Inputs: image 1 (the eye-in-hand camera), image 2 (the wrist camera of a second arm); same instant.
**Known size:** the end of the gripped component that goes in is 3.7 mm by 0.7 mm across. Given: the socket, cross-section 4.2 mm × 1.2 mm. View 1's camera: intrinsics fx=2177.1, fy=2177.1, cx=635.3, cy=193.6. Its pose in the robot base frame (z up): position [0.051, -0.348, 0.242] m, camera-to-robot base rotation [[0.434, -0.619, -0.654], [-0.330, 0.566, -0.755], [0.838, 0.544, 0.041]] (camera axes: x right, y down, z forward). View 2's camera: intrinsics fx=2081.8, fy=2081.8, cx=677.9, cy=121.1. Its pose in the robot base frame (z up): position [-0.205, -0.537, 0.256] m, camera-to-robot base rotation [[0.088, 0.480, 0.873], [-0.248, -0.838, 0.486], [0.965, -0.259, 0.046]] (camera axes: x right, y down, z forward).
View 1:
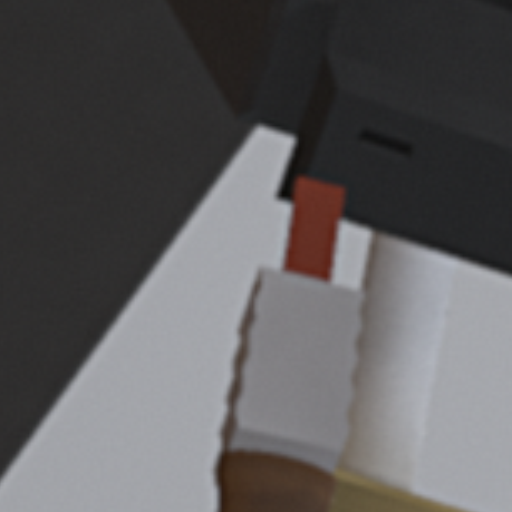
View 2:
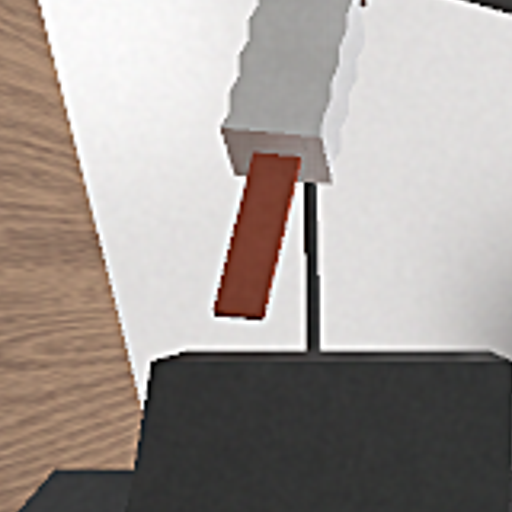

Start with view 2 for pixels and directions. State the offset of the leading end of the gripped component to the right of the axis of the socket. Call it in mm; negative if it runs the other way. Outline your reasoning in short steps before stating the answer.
Tip at (238, 316), socket at (280, 410)
Gap along the axis ≈ 7.6 mm
Pushed straight in, it lands at (225, 410)
Its miss has a component of 54.9 px to the left
Scale that way ≈ 14.38 px/mm
Offset = 54.9 / 14.38 = 3.8 mm
Final answer: -3.8
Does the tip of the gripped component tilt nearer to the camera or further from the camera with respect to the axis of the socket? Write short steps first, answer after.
Tip at (238, 316)
20 mm back along its center line: (293, 90)
If it were straight, that would be at (267, 94)
The difference has a component of 8.1 px nearer to the camera
At about 7.41 px/mm, that's 8.1 / 7.41 = 1.1 mm
Its back end leans asin(1.1 / 20) = 3° that way, so its tip points further from the camera
Final answer: Further
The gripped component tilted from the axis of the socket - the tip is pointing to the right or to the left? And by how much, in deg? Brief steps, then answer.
Tip at (238, 316)
20 mm back along its center line: (293, 90)
If it were straight, that would be at (267, 94)
The difference has a component of 25.1 px to the right
At about 13.01 px/mm, that's 25.1 / 13.01 = 1.9 mm
Its back end leans asin(1.9 / 20) = 5° that way, so its tip points to the left
Final answer: 5 degrees left
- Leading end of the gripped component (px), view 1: (320, 185)
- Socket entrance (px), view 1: (384, 143)
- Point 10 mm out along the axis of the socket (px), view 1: (362, 220)
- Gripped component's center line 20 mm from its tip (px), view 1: (292, 372)
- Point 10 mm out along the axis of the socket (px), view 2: (295, 288)
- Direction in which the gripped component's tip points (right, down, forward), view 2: [-0.10, 0.83, -0.55]
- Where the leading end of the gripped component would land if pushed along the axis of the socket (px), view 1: (338, 128)
